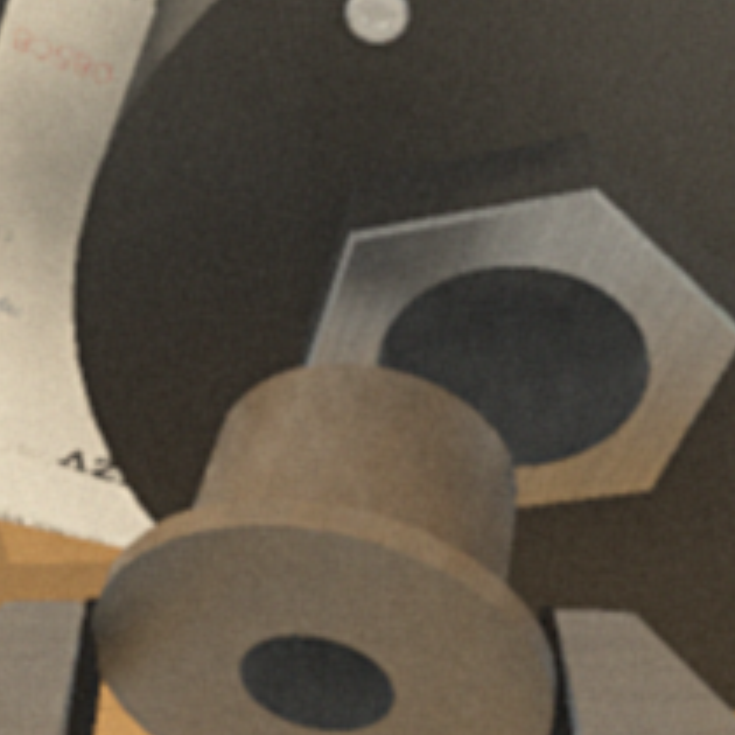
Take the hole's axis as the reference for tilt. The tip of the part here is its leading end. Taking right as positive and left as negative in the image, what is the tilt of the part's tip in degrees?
6.1°
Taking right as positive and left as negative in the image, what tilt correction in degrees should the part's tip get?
-6.1°
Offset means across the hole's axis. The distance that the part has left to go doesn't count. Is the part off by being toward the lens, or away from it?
Toward the lens, 4.5 mm.
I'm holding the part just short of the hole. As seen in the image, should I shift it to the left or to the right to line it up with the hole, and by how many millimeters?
To the right, 10.9 mm
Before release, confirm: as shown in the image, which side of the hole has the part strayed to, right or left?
Left
